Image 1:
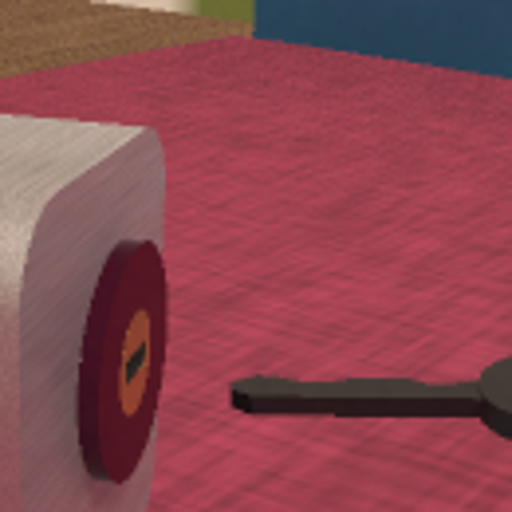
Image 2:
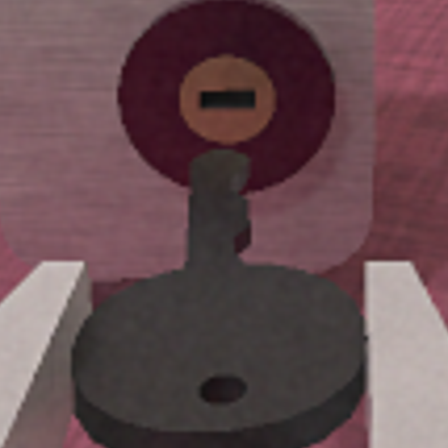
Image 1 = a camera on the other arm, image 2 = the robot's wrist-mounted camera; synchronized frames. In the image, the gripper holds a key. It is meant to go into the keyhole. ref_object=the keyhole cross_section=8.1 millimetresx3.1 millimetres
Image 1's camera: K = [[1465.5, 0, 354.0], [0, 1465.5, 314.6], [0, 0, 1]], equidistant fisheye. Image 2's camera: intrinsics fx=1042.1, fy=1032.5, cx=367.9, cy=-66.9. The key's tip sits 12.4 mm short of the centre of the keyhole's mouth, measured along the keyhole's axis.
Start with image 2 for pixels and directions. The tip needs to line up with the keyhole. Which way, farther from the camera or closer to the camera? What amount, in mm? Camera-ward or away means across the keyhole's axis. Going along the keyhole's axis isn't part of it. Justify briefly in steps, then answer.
Image 2: tip at (221, 158), keyhole at (227, 100)
Image 1: tip at (231, 394), keyhole at (135, 362)
Let g be the gap along the axis, d the offset away from image 2's camera, and s the offset to the right in image 2
s ≈ 0.5 mm
In image 2 it looks 7.7 mm out along the axis: 0.43 g + 0.9 d = 7.7
In image 1 it looks 12.3 mm out along the axis: 0.97 g + 0.05 d + 0.25 s = 12.3
Solving: g = 12.4 mm, d = 2.6 mm
Answer: Closer, 2.6 mm

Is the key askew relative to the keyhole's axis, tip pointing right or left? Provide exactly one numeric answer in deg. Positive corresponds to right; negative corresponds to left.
-4

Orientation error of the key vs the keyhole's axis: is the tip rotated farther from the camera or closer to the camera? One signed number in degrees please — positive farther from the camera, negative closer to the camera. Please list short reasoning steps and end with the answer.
If it were straight, the key would be seen about 29° from end-on
It's seen about 23° from end-on
Its back end leans 29 - 23 = 6° closer to the camera, so its tip points farther from the camera
Answer: 6

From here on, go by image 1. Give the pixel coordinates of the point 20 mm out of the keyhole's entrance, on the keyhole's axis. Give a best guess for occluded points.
(291, 382)

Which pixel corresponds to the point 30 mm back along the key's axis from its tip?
(472, 397)

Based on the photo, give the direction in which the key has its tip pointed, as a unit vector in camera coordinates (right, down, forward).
[-1.00, -0.01, 0.06]

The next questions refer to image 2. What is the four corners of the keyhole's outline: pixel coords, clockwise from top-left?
(198, 90), (255, 89), (256, 109), (199, 110)

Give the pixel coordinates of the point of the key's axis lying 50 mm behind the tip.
(222, 396)

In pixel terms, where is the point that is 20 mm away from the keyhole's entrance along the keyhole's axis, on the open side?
(215, 169)

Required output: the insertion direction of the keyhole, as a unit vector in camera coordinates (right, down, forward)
[-0.05, -0.28, 0.96]

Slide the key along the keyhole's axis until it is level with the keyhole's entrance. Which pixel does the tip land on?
(228, 116)

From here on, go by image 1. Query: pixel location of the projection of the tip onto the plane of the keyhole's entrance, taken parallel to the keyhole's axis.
(135, 381)

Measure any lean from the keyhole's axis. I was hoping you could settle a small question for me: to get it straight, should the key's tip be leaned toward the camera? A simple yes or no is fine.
No

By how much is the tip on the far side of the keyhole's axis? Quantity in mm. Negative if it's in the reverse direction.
1.1
